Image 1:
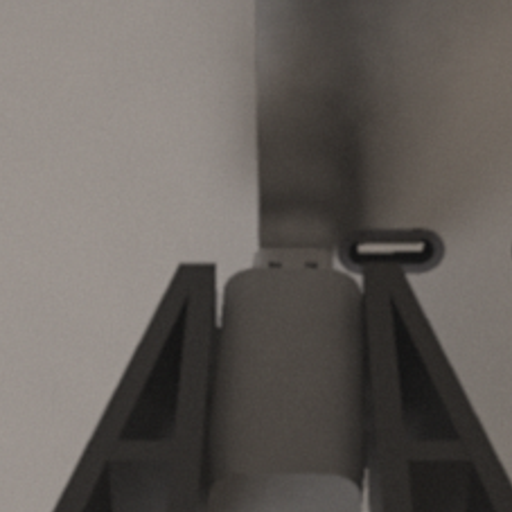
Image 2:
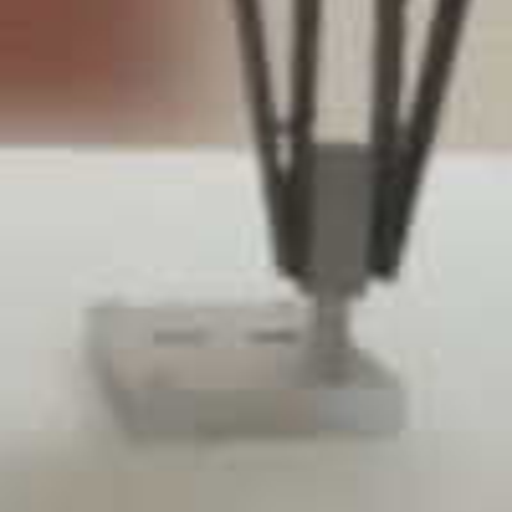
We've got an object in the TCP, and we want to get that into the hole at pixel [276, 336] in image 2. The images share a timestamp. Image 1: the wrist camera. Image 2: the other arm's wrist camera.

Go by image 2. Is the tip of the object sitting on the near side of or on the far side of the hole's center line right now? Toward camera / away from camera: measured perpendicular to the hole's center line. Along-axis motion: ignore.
far side
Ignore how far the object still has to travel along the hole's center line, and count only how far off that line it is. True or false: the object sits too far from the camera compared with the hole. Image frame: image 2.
True
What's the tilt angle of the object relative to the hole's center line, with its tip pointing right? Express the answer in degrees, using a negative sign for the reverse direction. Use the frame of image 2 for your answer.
-2.3
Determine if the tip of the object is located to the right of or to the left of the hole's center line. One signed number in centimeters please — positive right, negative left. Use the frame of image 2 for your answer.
1.0
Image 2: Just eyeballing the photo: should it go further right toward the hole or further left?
It should go further left.
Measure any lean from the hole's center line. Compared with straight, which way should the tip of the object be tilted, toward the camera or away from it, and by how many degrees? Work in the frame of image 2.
Away from the camera, 5.2°
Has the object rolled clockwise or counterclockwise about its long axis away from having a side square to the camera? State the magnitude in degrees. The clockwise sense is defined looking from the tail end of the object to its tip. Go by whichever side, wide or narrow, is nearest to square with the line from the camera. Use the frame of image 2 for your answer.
Can't tell exactly from this view: somewhere between 18.0 deg clockwise and 37.0 deg counterclockwise. A closer look or another angle would help.
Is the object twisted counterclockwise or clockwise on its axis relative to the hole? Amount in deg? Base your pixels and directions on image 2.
0.0 deg
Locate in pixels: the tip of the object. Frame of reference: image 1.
(293, 257)
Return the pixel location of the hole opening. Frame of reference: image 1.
(391, 251)
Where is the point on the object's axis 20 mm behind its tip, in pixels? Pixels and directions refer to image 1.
(289, 380)
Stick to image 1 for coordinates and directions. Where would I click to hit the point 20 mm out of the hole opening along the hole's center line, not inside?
(412, 359)
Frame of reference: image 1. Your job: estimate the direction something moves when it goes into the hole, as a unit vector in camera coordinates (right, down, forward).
[-0.04, -0.48, 0.88]
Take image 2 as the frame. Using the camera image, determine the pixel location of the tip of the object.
(329, 333)
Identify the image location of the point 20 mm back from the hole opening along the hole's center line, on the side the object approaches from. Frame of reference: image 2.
(279, 231)
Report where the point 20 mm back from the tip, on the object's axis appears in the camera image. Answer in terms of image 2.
(336, 228)
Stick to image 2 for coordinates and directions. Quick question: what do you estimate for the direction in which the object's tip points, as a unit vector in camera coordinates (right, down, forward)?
[-0.07, 1.00, -0.02]
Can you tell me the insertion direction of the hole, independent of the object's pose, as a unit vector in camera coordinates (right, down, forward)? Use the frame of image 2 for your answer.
[-0.02, 1.00, 0.07]
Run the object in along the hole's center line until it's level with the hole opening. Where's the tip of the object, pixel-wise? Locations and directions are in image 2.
(329, 335)
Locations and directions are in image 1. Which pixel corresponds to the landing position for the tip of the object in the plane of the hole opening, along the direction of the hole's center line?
(293, 254)
